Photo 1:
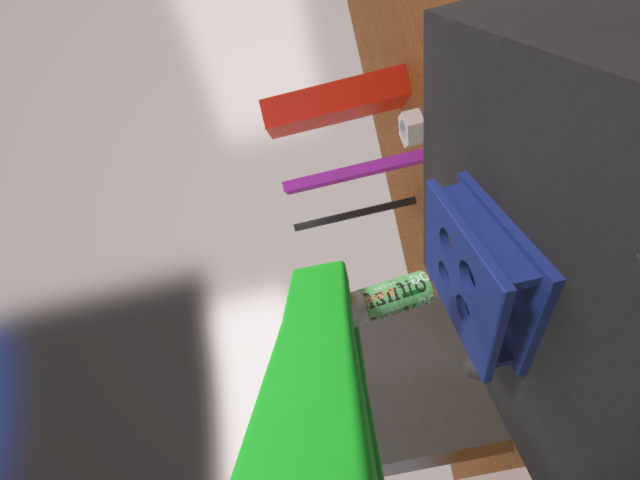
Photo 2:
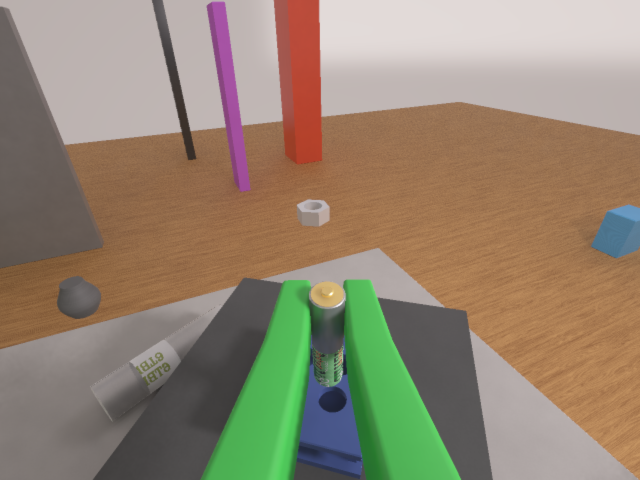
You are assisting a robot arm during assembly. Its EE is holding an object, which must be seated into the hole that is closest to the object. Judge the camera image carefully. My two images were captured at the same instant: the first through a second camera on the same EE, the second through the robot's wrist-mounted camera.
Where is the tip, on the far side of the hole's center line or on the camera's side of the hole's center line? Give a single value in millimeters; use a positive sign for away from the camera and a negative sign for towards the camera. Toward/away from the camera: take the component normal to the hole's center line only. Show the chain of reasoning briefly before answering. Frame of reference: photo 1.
Photo 1: tip at [426, 285], hole at [466, 277]
Photo 2: tip at [328, 373], hole at [332, 398]
Let g be the gap along the axis, d the offset away from photo 1's camera, and s the offset downward in photo 1
s ≈ -0.2 mm
In photo 1 it looks 12.0 mm out along the axis: 0.95 g + 0.32 d = 12.0
In photo 2 it looks -1.6 mm across the axis (right is positive): -0.62 d - 0.78 s = -1.6
Solving: g = 11.7 mm, d = 2.8 mm
Answer: 2.8
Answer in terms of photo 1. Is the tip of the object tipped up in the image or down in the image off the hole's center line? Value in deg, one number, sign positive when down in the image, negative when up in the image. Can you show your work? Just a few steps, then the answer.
Tip at [426, 285]
20 mm back along its center line: [367, 304]
If it were straight, that would be at [365, 299]
The difference has a component of 5.8 px down in the image
At about 3.24 px/mm, that's 5.8 / 3.24 = 1.8 mm
Its tail end leans asin(1.8 / 20) = 5° that way, so its tip points up in the image
Answer: -5
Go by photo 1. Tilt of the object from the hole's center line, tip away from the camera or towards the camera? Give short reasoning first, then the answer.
If it were straight, the object would be seen about 77° from end-on
It's seen about 70° from end-on
Its tail end leans 77 - 70 = 7° towards the camera, so its tip points away from the camera
Answer: away
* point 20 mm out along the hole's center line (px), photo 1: [402, 291]
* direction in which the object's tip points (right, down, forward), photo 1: [0.95, -0.28, 0.09]
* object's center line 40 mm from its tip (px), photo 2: [327, 302]
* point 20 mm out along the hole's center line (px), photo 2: [332, 363]
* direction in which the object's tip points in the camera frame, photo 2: [0.02, 0.77, 0.63]
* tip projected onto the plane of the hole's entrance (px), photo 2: [328, 393]
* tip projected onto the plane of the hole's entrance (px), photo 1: [463, 277]
